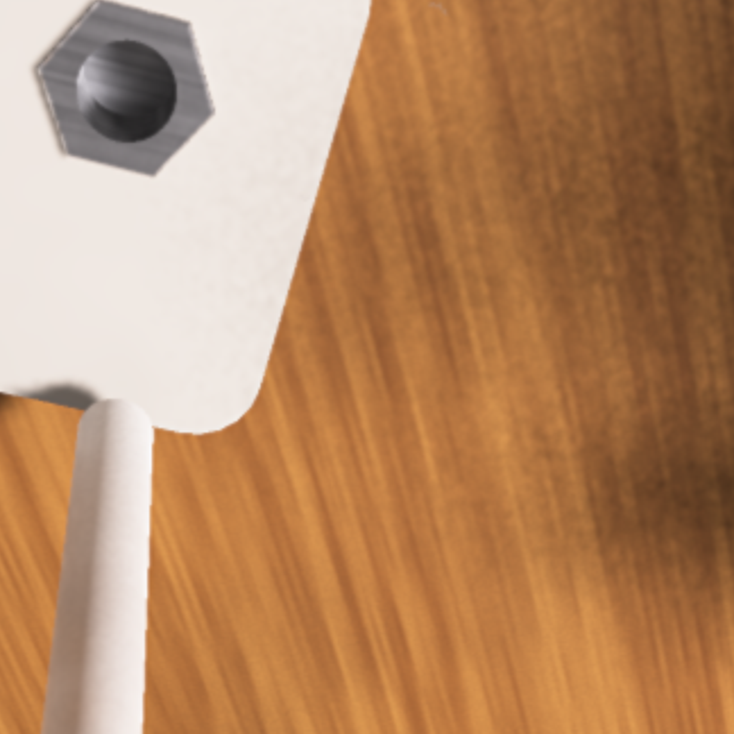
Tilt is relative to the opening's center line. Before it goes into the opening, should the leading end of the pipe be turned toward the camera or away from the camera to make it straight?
away
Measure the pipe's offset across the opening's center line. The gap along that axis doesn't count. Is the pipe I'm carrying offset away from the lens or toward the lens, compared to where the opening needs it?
It's offset away from the lens.
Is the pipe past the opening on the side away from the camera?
Yes
